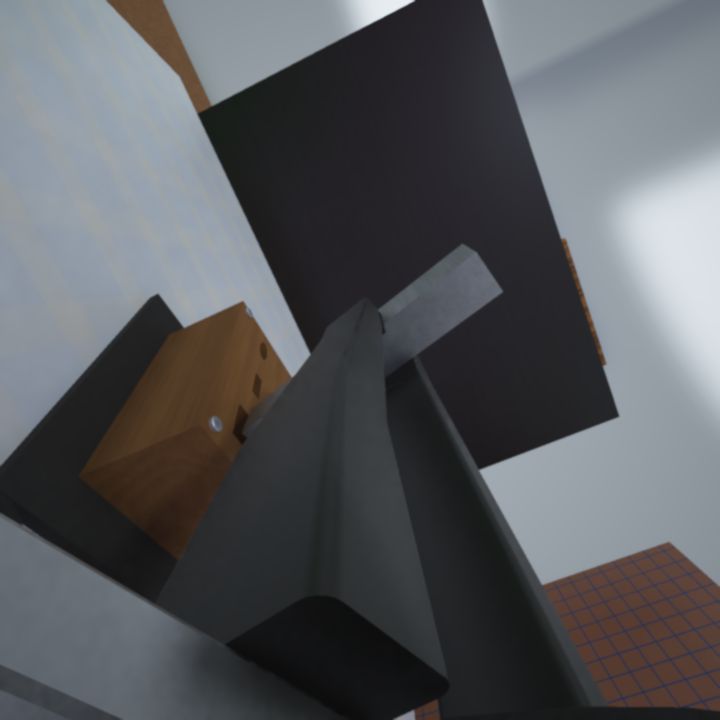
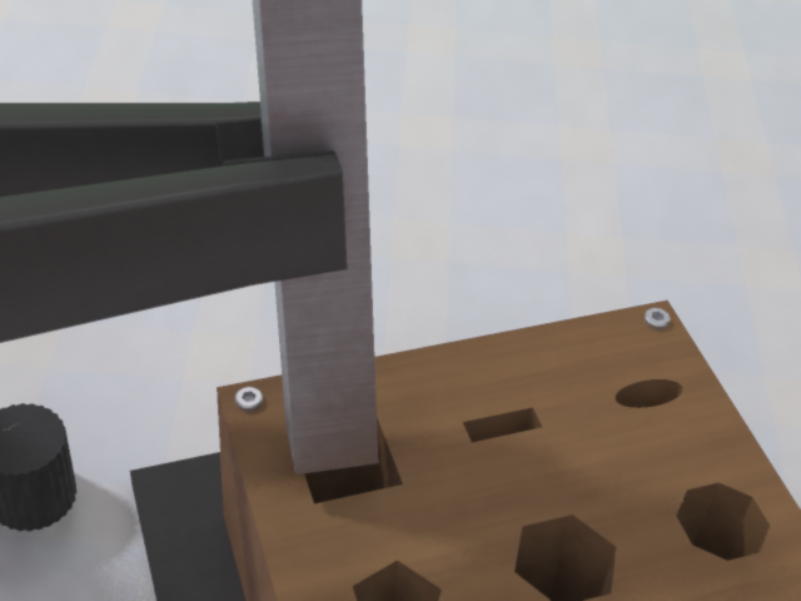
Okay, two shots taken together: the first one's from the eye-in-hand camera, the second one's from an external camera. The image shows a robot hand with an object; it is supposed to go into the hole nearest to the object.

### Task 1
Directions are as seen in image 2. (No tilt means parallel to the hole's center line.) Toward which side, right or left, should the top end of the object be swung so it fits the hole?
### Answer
right
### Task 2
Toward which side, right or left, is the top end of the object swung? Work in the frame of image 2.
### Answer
left
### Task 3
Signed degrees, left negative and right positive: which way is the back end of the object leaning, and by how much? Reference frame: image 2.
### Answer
-5°
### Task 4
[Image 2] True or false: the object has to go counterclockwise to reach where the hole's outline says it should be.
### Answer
True.
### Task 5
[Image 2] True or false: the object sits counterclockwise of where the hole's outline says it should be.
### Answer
False.
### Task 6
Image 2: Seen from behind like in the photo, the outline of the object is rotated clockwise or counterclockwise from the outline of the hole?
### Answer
clockwise
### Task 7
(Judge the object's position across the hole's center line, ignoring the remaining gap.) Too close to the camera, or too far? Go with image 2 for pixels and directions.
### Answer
Too close.
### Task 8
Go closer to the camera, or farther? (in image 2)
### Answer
Farther.
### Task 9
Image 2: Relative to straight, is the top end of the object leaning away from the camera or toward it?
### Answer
It leans 15 degrees away from the camera.
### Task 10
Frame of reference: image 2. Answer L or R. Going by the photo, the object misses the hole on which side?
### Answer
L
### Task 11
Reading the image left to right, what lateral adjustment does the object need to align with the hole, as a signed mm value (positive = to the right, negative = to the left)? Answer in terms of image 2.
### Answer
+3.0 mm
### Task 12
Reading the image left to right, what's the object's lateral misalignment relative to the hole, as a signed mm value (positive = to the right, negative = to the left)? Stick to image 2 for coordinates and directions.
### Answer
-3.0 mm
